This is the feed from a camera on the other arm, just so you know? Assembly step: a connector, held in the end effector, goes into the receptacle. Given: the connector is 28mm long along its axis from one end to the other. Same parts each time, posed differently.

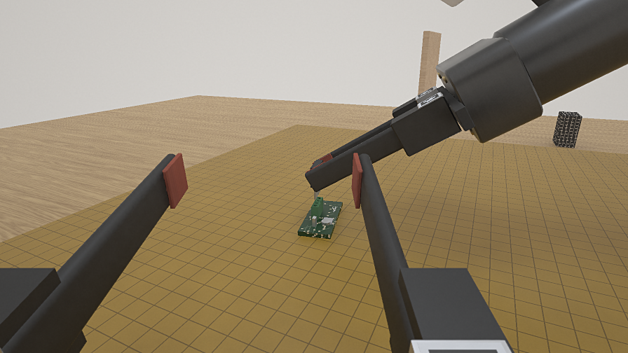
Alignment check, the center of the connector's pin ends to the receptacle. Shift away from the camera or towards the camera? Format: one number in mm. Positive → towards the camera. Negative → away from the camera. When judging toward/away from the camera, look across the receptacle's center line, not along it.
0.0
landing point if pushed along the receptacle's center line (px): (317, 201)

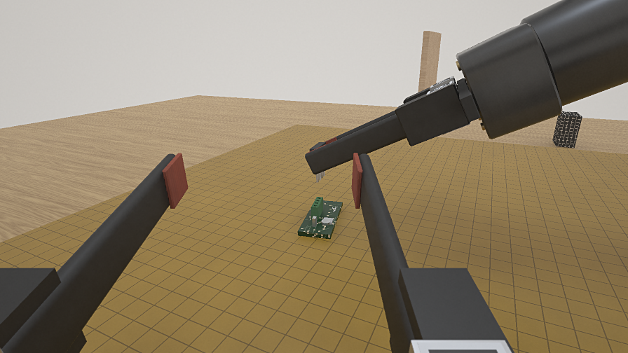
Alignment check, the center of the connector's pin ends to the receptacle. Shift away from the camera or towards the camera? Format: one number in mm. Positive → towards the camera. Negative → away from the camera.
-3.2
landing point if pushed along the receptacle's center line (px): (321, 203)

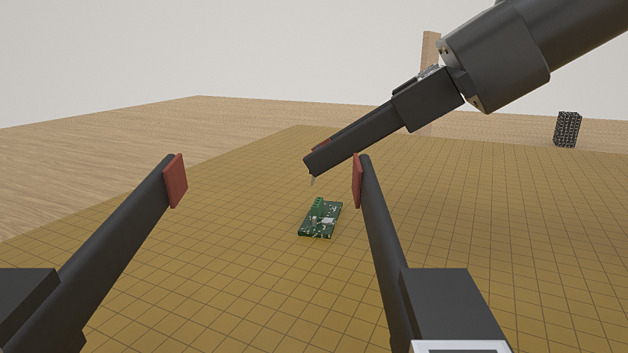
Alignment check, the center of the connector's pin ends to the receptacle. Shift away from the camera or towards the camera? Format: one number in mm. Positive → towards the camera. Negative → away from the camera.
-3.5
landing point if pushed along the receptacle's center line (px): (313, 203)

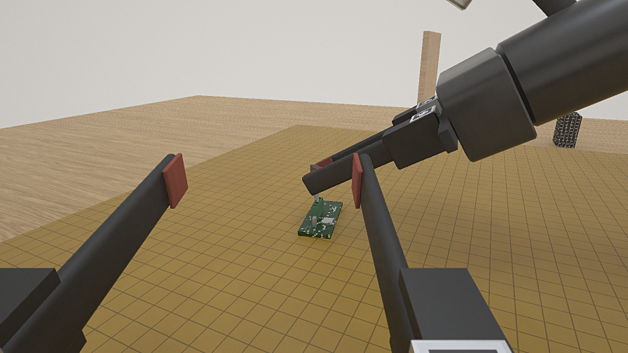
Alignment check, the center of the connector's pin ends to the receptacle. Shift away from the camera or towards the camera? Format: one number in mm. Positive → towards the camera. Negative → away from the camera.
1.7
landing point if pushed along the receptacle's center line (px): (316, 200)

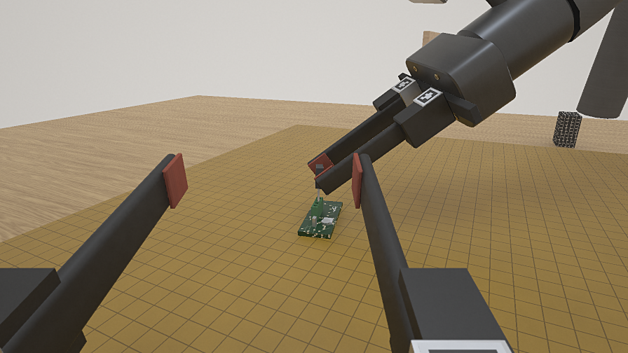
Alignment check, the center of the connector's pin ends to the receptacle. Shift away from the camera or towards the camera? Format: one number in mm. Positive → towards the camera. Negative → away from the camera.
2.2
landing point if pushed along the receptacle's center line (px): (318, 200)

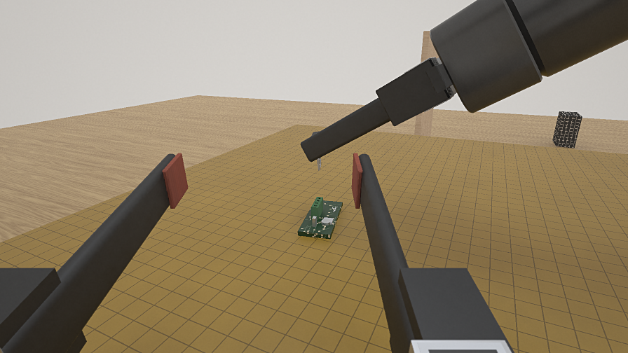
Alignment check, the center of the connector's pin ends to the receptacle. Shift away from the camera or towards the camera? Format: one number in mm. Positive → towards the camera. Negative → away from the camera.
5.9
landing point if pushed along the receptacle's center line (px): (320, 198)

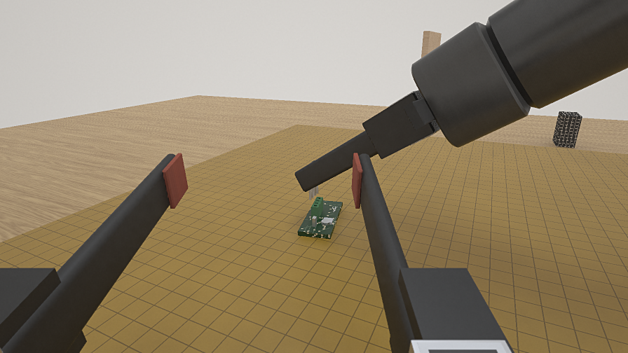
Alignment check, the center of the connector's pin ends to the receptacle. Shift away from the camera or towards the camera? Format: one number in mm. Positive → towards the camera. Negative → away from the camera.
-3.6
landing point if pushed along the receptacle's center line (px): (314, 203)

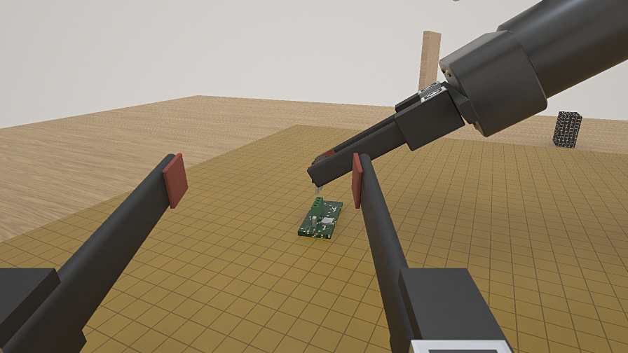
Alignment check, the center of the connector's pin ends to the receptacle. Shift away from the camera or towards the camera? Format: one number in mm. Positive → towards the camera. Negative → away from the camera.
0.0
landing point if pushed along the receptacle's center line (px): (319, 201)
